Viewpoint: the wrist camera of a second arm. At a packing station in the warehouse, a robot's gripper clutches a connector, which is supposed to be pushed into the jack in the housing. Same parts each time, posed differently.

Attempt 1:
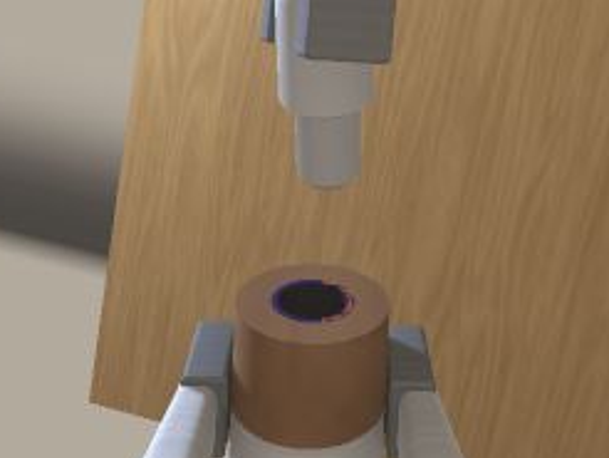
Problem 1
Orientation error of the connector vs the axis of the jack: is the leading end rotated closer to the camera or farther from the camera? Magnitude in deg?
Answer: 11 deg farther
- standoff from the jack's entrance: 17 mm

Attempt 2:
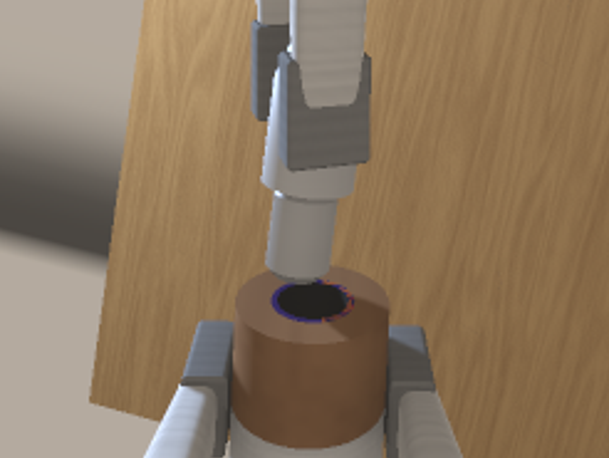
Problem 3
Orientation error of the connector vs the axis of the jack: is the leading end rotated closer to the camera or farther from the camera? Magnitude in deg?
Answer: 5 deg closer
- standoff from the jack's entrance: 2 mm
